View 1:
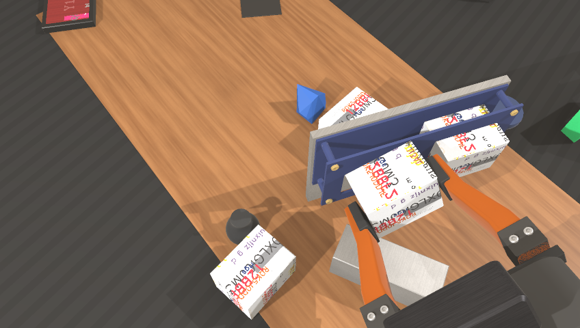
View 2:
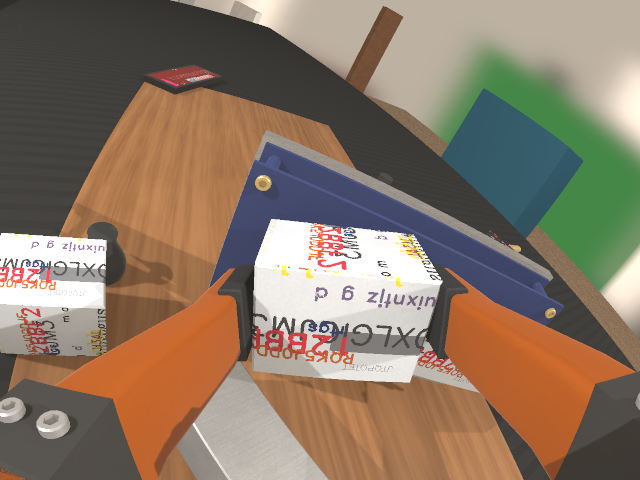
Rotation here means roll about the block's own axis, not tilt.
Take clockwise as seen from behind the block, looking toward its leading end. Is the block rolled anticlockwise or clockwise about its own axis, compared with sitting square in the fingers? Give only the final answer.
clockwise

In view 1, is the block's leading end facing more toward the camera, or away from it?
away

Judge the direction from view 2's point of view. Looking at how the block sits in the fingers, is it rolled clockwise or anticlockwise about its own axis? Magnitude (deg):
clockwise, 7°

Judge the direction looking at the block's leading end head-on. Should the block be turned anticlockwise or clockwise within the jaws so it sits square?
clockwise
